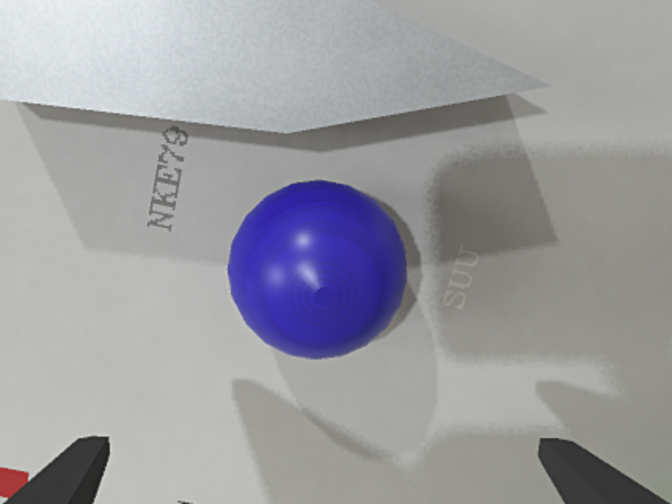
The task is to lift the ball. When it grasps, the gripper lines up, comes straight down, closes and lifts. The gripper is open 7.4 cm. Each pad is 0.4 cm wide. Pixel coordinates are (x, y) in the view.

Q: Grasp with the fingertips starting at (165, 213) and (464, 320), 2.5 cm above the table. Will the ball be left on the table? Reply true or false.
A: false
